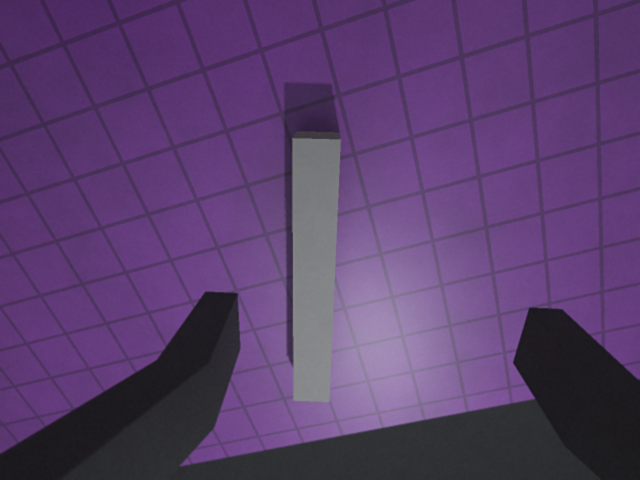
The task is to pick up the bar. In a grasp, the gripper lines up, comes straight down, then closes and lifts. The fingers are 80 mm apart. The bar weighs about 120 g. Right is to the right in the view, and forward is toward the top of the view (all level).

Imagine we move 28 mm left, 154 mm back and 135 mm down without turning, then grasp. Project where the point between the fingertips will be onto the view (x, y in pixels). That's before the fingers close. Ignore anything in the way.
[311, 388]

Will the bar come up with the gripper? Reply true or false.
true

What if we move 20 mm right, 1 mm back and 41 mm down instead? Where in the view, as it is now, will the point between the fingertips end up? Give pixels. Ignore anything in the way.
[421, 267]

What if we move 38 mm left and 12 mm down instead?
[254, 303]
